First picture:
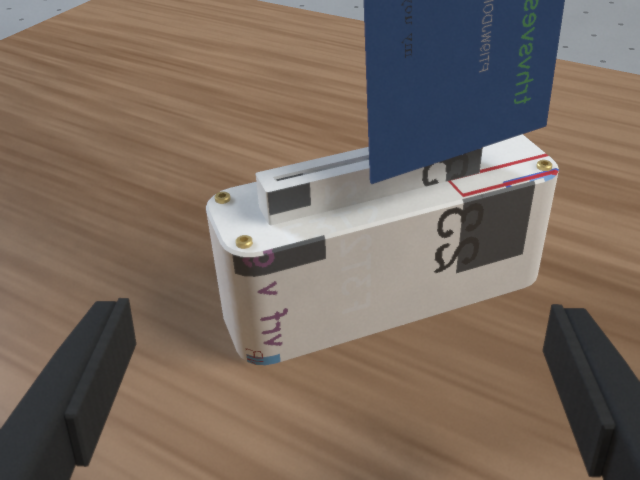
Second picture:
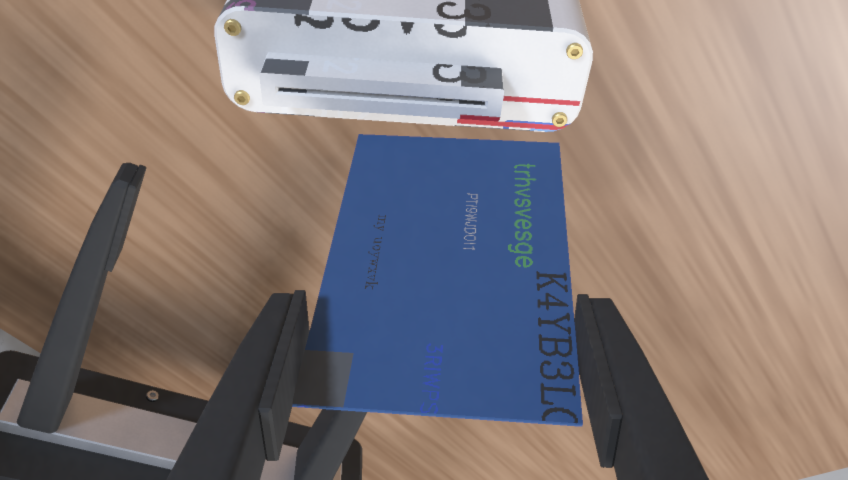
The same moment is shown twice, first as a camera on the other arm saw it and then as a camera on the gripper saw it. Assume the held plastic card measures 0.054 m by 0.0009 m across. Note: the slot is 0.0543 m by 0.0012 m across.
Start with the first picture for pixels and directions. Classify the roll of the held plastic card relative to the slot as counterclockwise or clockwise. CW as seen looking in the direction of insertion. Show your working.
Across its tip, its midline runs from (375, 182) to (541, 127)
Matched to the slot, that would run from (372, 179) to (544, 130)
So it's rolled about 4° counterclockwise
So: Counterclockwise
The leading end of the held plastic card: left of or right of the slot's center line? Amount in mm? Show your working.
Tip at (461, 154), slot at (372, 156)
Gap along the axis ≈ 1.4 mm
Pushed straight in, it lands at (460, 158)
Its miss has a component of 88.4 px right
Scale that way ≈ 3.78 px/mm
Offset = 88.4 / 3.78 = 23.4 mm
So: Right, 23.4 mm
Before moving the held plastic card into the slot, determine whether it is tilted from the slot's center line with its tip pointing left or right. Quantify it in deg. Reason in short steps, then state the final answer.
Tip at (461, 154)
30 mm back along its center line: (468, 47)
If it were straight, that would be at (472, 45)
The difference has a component of 4.5 px left
At about 4.27 px/mm, that's 4.5 / 4.27 = 1.1 mm
Its tail end leans asin(1.1 / 30) = 2° that way, so its tip points right
So: Right, 2°
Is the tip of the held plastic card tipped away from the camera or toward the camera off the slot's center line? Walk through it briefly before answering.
If it were straight, the held plastic card would be seen about 59° from end-on
It's seen about 57° from end-on
Its tail end leans 59 - 57 = 2° toward the camera, so its tip points away from the camera
So: Away
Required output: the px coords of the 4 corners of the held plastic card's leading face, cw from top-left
(374, 181), (540, 126), (542, 128), (376, 183)
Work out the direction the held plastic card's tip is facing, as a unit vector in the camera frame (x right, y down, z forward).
[0.07, 0.76, 0.64]
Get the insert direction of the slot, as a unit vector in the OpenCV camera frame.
[0.03, 0.78, 0.62]
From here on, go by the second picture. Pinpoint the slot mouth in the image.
(381, 97)
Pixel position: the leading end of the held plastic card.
(458, 139)
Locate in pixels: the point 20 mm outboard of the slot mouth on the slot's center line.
(375, 143)
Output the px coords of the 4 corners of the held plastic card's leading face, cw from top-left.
(363, 133), (554, 142), (553, 144), (364, 136)
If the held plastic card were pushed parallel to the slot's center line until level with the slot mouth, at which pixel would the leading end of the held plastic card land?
(458, 136)
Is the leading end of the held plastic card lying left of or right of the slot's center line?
Right
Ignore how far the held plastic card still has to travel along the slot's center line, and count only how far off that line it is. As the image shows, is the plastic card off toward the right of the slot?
Yes
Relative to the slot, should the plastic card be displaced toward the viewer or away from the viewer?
Toward the viewer
